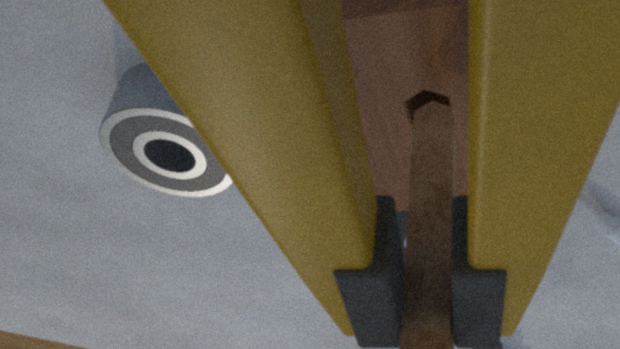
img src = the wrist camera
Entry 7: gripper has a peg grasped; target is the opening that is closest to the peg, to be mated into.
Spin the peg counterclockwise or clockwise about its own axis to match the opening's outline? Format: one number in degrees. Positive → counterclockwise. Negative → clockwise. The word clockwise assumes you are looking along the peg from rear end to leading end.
2

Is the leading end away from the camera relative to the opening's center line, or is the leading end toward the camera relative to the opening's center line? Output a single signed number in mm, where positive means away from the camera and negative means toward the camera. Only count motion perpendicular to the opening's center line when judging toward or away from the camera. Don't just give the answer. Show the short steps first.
Leading end at [435, 118], opening at [429, 110]
Gap along the axis ≈ 7.1 mm
Pushed straight in, it lands at [436, 92]
Its miss has a component of 18.2 px toward the camera
Scale that way ≈ 3.85 px/mm
Offset = 18.2 / 3.85 = 4.7 mm
Answer: -4.7

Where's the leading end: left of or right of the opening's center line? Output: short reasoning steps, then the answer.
Leading end at [435, 118], opening at [429, 110]
Gap along the axis ≈ 7.1 mm
Pushed straight in, it lands at [436, 92]
Its miss has a component of 6.4 px right
Scale that way ≈ 4.98 px/mm
Offset = 6.4 / 4.98 = 1.3 mm
Answer: right

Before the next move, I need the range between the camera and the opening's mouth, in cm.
13.1 cm

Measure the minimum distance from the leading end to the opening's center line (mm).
4.9 mm
